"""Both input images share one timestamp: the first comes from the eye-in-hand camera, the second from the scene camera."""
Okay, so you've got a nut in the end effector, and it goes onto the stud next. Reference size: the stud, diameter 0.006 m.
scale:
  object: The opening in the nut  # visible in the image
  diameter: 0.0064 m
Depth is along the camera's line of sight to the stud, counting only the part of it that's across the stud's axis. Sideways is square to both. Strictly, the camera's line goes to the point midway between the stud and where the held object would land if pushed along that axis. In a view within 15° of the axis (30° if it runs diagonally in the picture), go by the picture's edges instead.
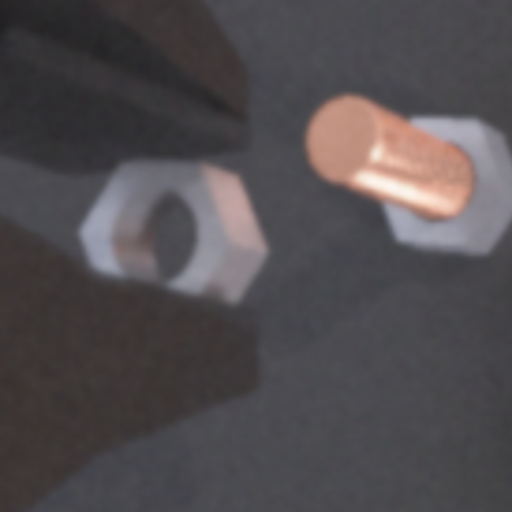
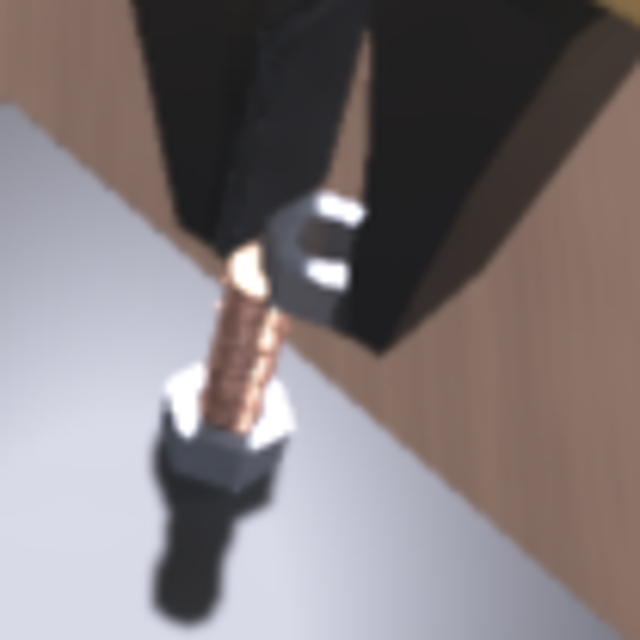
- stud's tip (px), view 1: (343, 138)
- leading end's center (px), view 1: (195, 249)
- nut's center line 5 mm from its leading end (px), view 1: (155, 237)
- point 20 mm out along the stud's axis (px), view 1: (187, 67)
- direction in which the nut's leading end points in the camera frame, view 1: [0.35, -0.01, 0.94]
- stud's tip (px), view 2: (264, 272)
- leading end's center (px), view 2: (319, 286)
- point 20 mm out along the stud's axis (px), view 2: (311, 94)
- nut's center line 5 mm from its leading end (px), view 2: (332, 241)
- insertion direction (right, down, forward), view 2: [-0.09, 0.70, 0.71]
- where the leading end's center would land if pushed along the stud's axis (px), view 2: (297, 364)
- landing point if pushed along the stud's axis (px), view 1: (262, 268)
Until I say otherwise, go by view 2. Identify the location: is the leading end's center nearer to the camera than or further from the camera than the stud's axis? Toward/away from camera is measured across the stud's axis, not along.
nearer
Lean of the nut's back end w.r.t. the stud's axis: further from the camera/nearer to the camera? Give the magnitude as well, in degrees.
further, 1°
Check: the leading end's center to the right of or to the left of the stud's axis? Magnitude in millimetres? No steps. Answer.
right, 4.6 mm
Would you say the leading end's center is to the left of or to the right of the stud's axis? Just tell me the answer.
right
